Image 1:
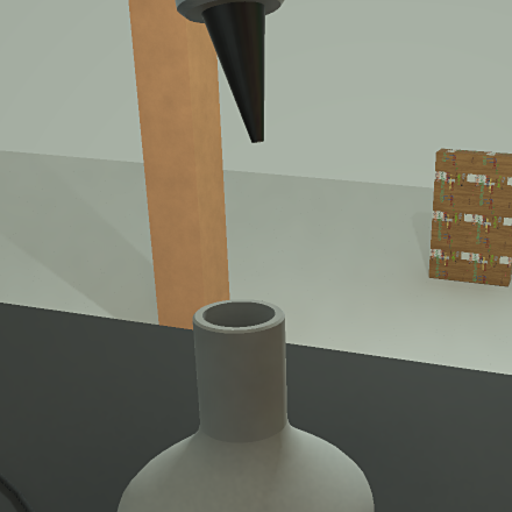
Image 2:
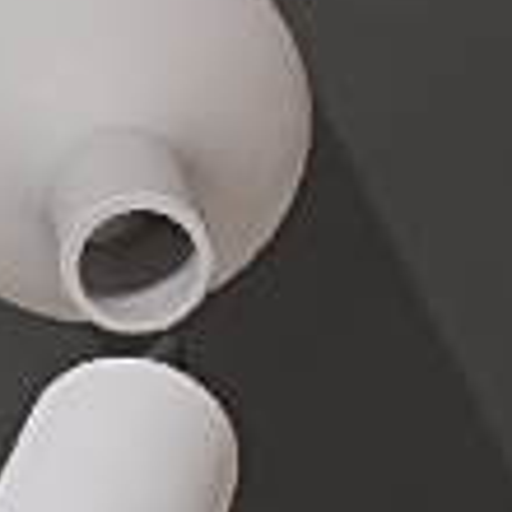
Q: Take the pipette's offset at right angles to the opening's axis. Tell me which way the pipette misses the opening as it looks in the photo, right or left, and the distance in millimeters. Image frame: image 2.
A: Right, 1.4 millimeters
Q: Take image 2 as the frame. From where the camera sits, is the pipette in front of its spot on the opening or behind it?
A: in front
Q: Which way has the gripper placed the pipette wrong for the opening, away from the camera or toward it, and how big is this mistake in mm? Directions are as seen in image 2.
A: Toward the camera, 4.6 mm.
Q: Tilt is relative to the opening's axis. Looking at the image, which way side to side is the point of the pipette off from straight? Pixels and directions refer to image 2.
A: Right
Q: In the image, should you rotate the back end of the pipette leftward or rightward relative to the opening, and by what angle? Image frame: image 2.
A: Rightward, 15°
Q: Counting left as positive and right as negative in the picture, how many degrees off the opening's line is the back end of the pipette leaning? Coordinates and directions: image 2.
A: 15°
